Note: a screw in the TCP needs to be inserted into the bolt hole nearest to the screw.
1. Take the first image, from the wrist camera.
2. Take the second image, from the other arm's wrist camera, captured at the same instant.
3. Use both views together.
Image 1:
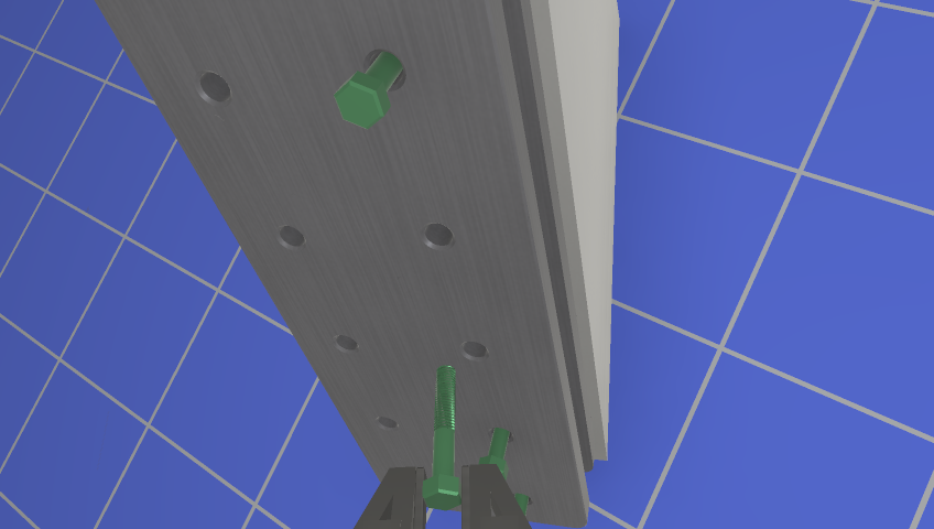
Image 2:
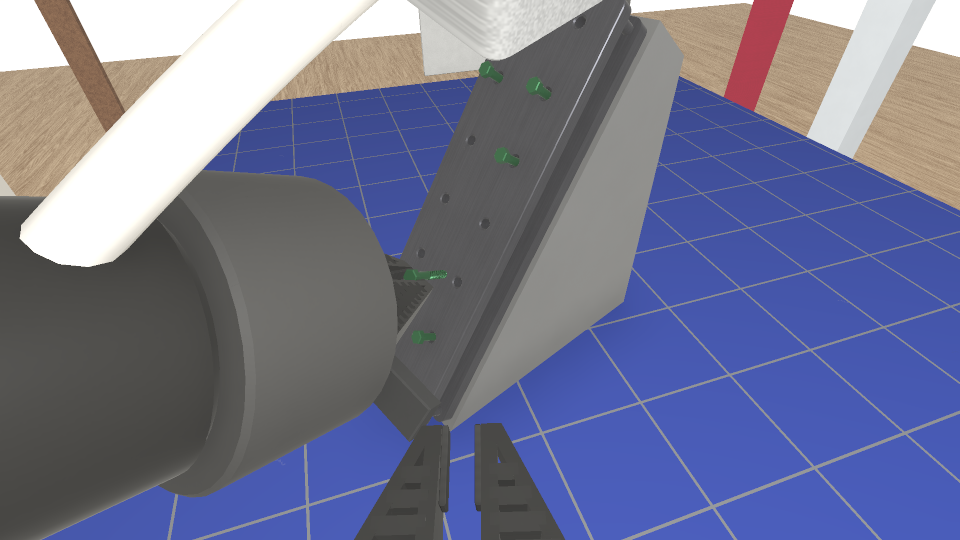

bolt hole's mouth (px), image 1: [474, 351]
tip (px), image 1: [446, 370]
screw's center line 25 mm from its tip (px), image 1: [442, 486]
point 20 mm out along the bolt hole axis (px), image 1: [449, 434]
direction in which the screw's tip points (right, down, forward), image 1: [0.00, -0.66, 0.75]
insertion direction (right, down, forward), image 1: [0.24, -0.67, 0.70]
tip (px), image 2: [443, 274]
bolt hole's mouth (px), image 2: [457, 282]
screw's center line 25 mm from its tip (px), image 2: [413, 276]
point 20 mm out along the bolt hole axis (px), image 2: [427, 278]
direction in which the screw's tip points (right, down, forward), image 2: [0.45, -0.03, 0.89]
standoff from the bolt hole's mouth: 6.5 mm
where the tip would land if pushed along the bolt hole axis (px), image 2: [453, 275]
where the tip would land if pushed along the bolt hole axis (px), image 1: [454, 346]
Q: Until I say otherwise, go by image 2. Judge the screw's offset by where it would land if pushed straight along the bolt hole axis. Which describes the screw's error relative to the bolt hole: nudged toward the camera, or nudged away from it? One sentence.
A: It's nudged away from the camera.
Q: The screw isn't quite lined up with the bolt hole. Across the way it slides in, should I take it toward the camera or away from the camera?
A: toward
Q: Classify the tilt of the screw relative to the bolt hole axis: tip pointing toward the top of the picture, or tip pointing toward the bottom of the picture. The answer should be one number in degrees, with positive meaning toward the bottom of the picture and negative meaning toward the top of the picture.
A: -6
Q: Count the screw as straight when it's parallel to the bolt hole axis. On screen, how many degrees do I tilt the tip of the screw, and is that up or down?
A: 6°, down
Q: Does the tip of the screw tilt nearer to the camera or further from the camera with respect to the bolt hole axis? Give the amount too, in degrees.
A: further, 13 deg
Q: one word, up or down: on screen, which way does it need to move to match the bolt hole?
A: down
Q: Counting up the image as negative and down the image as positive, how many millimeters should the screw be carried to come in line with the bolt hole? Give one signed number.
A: +3.0 mm
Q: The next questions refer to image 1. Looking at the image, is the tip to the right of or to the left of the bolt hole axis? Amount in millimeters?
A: left, 4.3 mm
